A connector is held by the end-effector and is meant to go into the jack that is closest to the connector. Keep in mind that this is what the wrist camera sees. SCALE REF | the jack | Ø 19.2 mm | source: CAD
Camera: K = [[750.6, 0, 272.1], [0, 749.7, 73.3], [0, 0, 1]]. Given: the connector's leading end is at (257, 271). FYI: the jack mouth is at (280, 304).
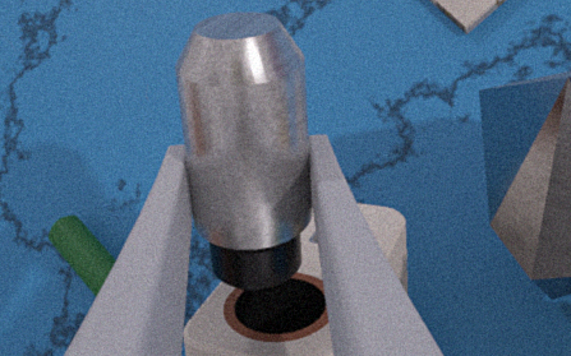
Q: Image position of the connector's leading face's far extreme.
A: (256, 252)
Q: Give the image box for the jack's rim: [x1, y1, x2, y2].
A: [234, 278, 326, 334]
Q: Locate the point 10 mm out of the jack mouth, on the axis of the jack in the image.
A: (276, 262)
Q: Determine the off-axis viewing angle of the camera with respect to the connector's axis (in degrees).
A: 53°
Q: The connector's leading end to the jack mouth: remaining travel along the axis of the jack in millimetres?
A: 6.3 mm
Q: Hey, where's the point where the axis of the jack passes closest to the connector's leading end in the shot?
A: (277, 278)
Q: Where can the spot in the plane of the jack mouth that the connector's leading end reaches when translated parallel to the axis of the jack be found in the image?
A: (260, 297)
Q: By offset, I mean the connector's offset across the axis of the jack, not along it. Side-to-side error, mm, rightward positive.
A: -4.0 mm
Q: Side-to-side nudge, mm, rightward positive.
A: 4.0 mm
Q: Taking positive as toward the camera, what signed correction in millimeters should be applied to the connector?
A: +3.2 mm
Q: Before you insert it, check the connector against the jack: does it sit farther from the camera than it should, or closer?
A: Farther
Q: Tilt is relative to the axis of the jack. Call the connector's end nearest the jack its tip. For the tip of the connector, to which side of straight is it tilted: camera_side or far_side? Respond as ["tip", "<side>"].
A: ["tip", "far_side"]
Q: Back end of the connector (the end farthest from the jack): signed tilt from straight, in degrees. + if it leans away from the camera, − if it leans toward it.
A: -4°
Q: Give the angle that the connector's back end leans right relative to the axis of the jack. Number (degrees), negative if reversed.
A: 1
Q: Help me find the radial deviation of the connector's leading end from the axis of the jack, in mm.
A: 5.1 mm
